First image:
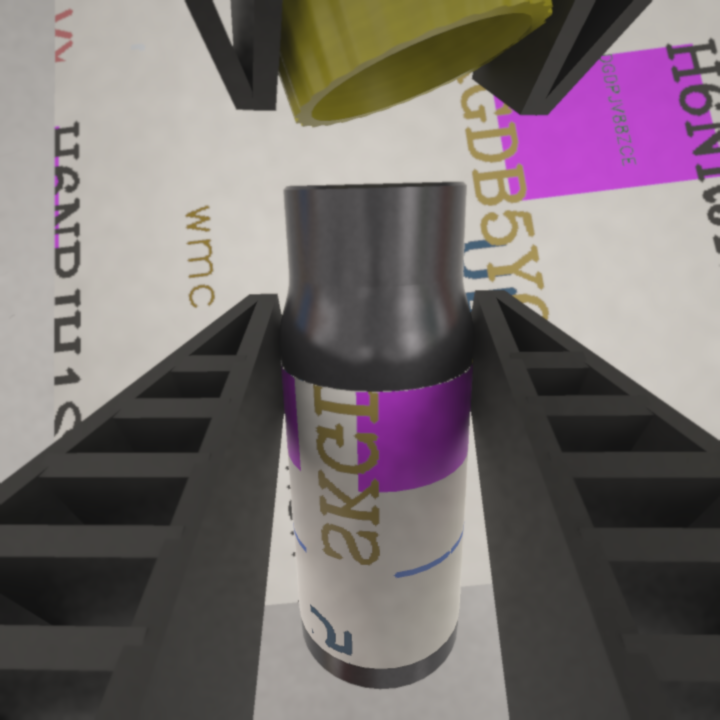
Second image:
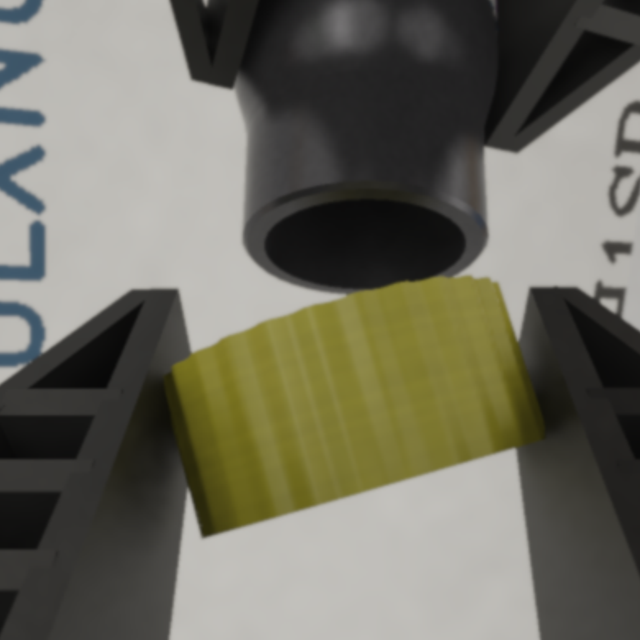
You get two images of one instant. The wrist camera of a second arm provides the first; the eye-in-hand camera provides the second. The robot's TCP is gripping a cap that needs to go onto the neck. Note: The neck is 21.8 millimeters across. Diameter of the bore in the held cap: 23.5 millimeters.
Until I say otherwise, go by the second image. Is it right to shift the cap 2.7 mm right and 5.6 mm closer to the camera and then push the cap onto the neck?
No. That move goes the wrong way. Tilt the cap's back end 16.3° left and 9.0° closer to the camera, pivoting on its leading end. Shift the cap 2.7 mm right and 5.6 mm farther from the camera. Then slide it straight on.
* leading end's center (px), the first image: [416, 74]
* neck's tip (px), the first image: [374, 183]
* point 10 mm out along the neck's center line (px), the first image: [373, 90]
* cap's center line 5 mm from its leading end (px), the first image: [401, 23]
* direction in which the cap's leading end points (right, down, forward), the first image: [0.34, 0.91, 0.25]
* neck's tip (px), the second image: [364, 249]
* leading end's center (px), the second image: [331, 340]
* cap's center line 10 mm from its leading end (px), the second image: [367, 463]
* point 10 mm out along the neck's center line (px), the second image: [365, 356]
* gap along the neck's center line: 10.6 mm
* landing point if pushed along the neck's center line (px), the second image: [332, 219]
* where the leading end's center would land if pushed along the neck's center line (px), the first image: [414, 182]
